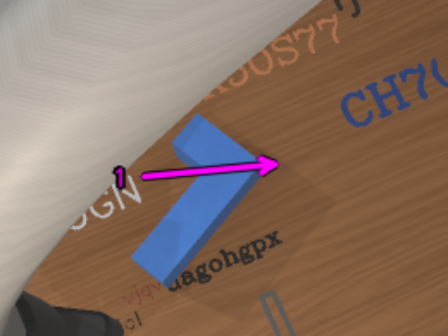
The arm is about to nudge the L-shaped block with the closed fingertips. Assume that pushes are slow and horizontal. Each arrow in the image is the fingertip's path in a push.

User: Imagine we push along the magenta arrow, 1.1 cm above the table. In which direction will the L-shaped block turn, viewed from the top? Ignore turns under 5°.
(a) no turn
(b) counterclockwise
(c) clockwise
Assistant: c
